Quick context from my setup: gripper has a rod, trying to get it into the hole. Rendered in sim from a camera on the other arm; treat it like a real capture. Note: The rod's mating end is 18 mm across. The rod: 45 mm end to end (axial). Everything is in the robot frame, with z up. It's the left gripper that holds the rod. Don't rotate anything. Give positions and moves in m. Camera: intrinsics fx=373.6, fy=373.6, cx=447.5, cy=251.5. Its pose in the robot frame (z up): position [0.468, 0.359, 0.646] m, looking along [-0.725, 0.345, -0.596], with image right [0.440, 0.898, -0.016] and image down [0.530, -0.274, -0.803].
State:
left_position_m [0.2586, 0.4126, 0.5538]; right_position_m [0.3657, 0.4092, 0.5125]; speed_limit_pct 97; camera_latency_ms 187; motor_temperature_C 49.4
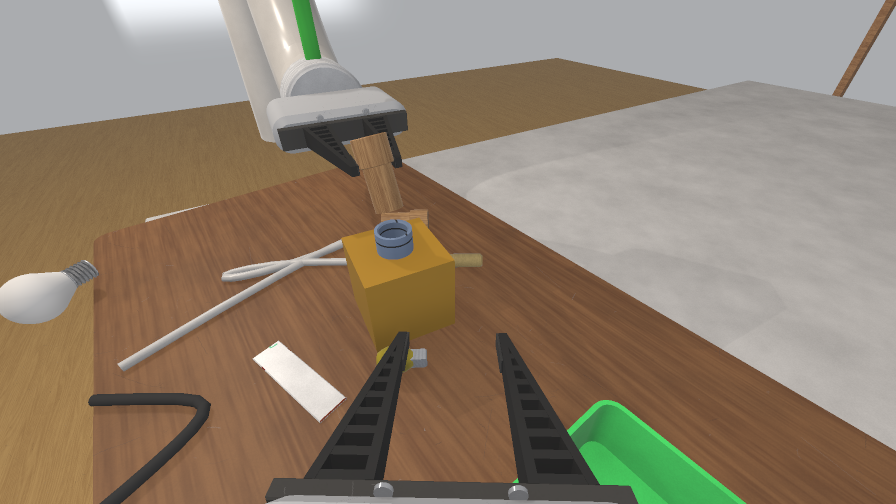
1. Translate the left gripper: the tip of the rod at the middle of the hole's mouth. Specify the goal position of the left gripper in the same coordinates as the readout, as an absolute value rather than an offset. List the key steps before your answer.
Now at [0.2586, 0.4126, 0.5538]
Move by [0.0025, -0.0001, -0.0135]
x: 0.2586 + 0.0025 = 0.2611
y: 0.4126 - 0.0001 = 0.4125
z: 0.5538 - 0.0135 = 0.5403
Answer: [0.2611, 0.4125, 0.5403]
